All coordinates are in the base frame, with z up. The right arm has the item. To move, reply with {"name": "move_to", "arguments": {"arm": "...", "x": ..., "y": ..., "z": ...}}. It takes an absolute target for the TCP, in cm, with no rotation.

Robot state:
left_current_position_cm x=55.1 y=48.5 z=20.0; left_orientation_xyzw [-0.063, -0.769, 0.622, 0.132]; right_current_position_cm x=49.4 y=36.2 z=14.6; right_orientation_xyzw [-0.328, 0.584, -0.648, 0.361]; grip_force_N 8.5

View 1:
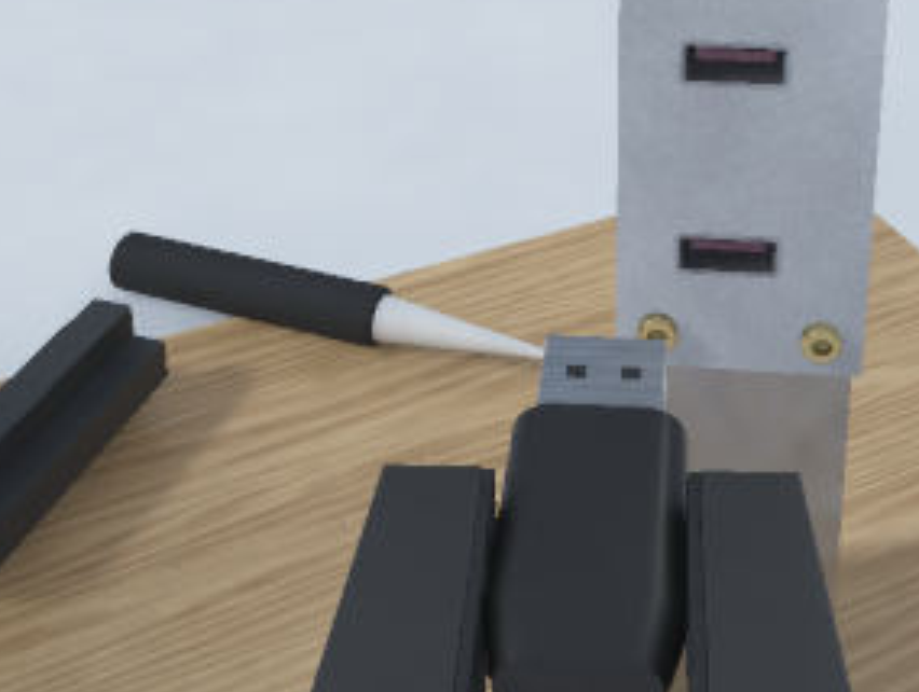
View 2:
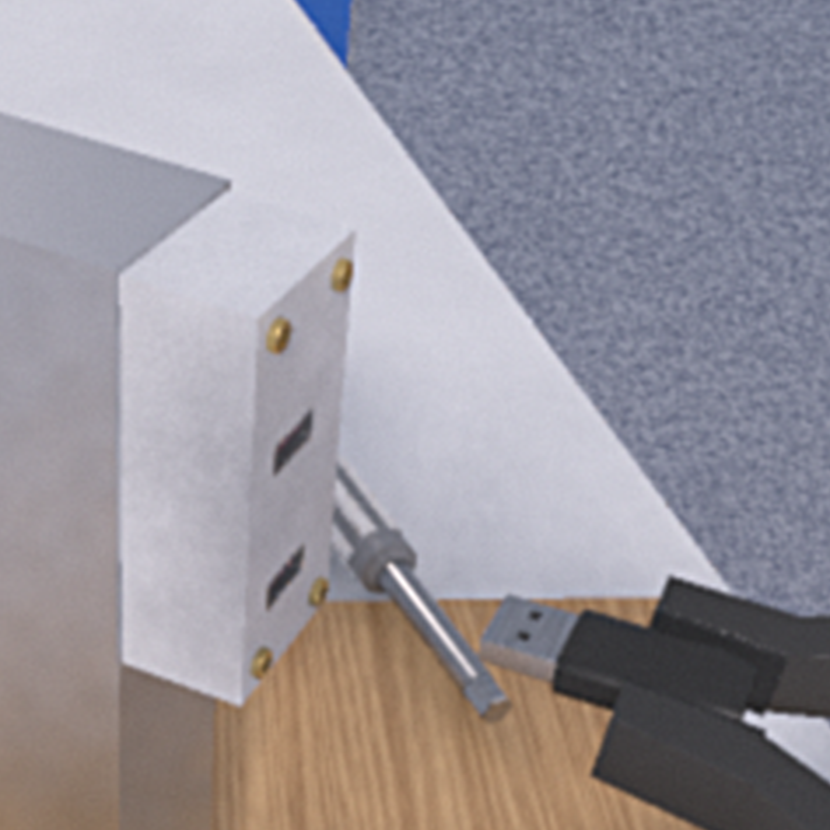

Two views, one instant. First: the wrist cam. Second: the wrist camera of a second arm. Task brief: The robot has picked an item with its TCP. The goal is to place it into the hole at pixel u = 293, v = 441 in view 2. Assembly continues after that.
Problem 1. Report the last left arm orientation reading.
[-0.063, -0.769, 0.622, 0.132]
